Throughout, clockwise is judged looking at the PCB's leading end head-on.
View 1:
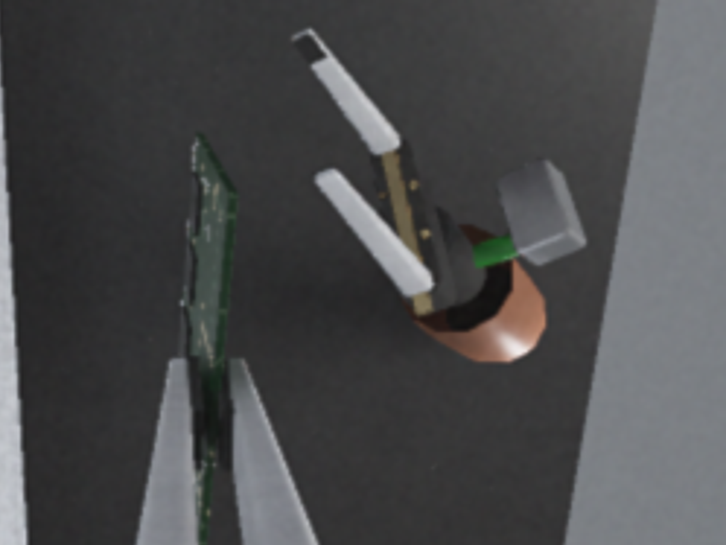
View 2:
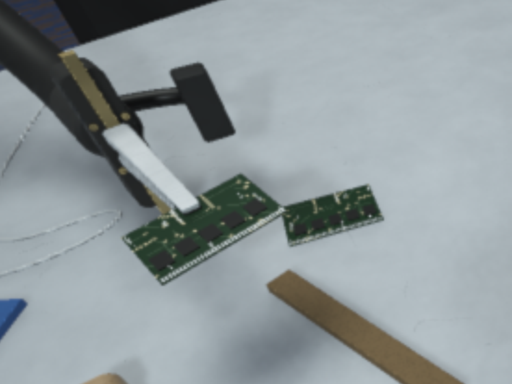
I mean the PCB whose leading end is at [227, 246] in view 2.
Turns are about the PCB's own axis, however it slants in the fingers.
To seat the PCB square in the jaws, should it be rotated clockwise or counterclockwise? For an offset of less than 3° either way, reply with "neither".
clockwise
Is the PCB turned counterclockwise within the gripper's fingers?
yes
